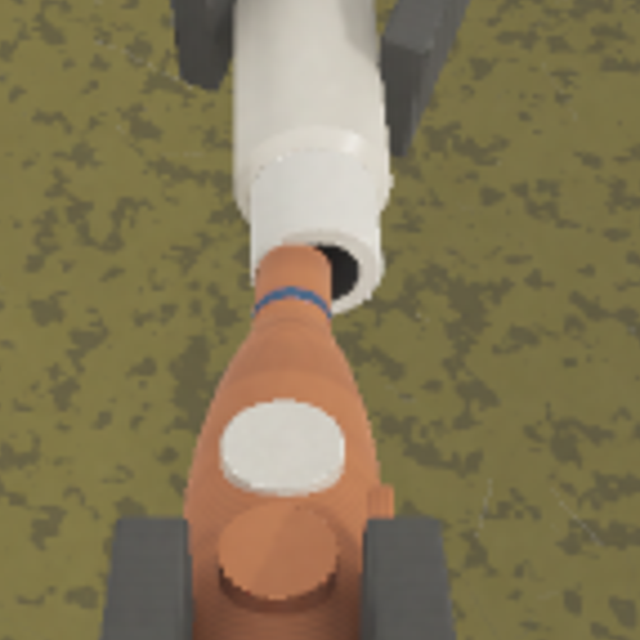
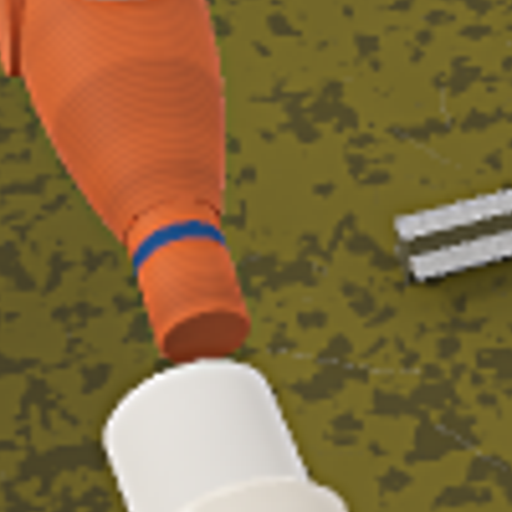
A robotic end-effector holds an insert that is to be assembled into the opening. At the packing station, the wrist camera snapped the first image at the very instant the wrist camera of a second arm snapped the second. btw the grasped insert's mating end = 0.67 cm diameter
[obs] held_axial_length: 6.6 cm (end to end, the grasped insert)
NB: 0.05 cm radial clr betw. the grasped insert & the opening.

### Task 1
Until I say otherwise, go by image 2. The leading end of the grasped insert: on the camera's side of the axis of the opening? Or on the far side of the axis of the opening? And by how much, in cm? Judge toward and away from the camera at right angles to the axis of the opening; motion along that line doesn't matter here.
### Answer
0.29 cm to the camera's side
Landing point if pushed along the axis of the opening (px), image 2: [220, 374]
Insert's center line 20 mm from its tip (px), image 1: [286, 434]
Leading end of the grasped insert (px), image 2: [205, 338]
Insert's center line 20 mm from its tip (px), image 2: [137, 115]
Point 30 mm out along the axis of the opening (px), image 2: [68, 116]
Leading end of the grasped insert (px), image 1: [293, 271]
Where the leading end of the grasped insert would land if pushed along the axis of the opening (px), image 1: [293, 245]
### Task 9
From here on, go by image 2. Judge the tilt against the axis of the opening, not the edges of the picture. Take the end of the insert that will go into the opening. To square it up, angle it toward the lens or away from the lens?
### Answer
Toward the lens
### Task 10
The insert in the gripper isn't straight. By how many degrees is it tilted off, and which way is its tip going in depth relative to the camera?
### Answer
4°, tip away from the camera
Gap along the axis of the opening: 0.32 cm
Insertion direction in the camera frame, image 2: [0.33, 0.84, -0.43]
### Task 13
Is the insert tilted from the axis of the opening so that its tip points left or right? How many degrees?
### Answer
5° left
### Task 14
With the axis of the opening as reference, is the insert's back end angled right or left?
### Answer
Right
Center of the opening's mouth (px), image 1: [316, 274]
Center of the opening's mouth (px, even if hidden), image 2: [186, 414]
